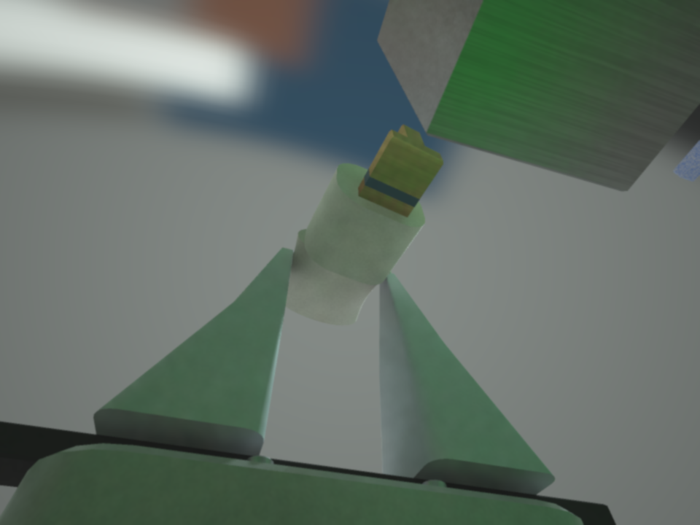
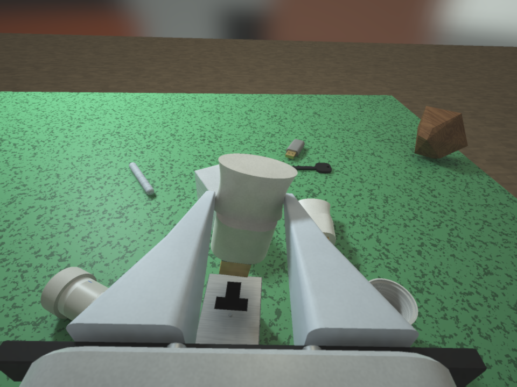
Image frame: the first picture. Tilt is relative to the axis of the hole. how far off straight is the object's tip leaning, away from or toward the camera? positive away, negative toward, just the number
+3.3°
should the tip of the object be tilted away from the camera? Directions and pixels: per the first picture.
no
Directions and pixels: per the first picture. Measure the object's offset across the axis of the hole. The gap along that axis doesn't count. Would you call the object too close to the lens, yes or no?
No
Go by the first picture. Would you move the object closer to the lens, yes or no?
Yes
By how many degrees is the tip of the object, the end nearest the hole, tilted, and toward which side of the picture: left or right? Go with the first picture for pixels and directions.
8.6° to the right
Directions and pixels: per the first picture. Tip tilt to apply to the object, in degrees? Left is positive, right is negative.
+8.6°
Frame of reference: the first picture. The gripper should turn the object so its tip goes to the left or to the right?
So the tip goes to the left.
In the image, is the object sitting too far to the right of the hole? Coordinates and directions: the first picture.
No
